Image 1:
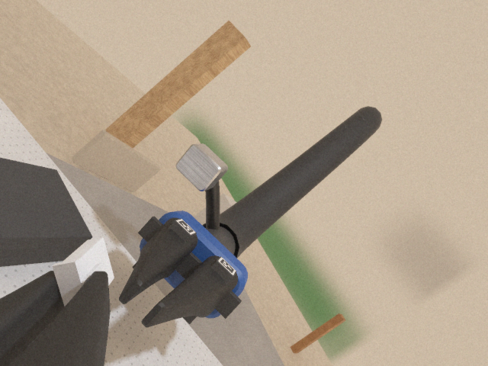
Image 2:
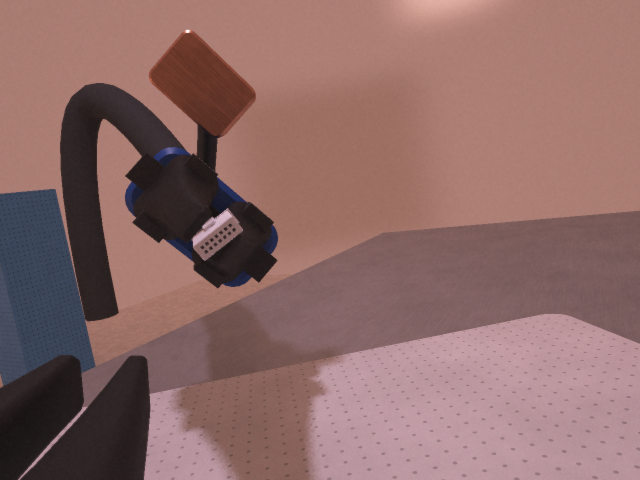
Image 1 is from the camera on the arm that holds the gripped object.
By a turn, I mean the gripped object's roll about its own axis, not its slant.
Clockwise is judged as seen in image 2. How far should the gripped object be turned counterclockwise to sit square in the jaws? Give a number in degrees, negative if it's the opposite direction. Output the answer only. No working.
11
